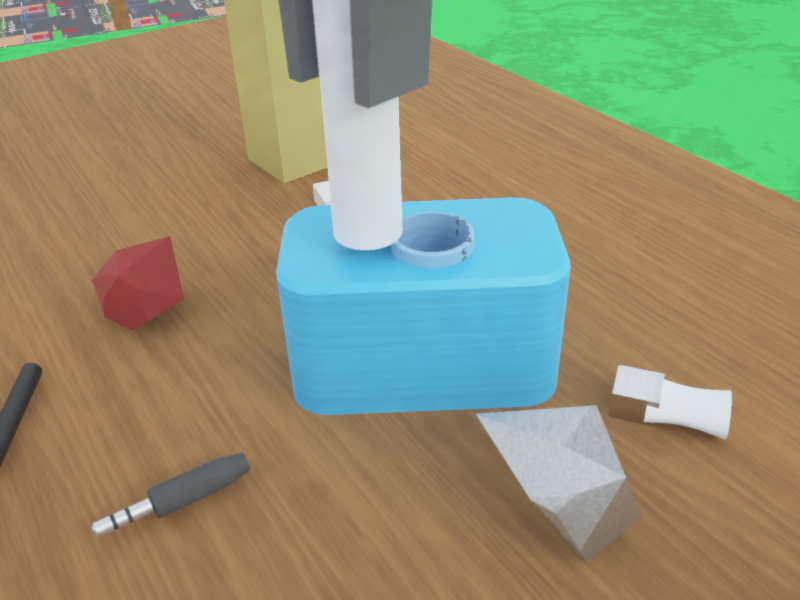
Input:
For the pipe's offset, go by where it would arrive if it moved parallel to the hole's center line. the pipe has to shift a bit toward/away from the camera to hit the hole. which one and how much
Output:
toward, 1.1 mm

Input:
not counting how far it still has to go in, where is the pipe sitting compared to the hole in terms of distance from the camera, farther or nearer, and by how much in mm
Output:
farther, 1.1 mm

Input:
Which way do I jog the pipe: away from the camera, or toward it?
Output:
toward

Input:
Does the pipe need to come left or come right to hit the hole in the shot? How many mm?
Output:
Right, 16.4 mm

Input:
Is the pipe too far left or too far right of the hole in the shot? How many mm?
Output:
Left, 16.4 mm

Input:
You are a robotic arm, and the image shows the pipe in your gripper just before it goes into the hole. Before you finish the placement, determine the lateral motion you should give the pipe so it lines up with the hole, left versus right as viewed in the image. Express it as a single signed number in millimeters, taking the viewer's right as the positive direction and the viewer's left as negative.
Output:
+16.4 mm
